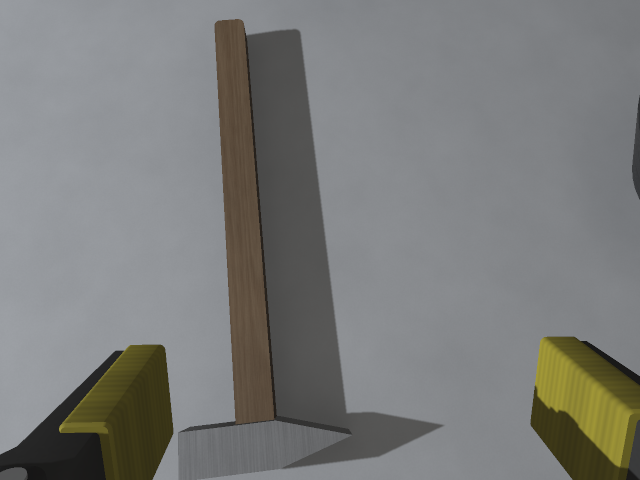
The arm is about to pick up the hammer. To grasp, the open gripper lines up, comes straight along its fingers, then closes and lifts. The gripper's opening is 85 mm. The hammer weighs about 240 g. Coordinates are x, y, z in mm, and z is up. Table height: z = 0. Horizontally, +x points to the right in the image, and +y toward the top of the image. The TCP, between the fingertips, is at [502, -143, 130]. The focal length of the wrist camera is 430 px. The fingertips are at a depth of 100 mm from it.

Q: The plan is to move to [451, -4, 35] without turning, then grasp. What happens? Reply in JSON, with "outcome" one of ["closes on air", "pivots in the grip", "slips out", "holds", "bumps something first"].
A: {"outcome": "closes on air"}
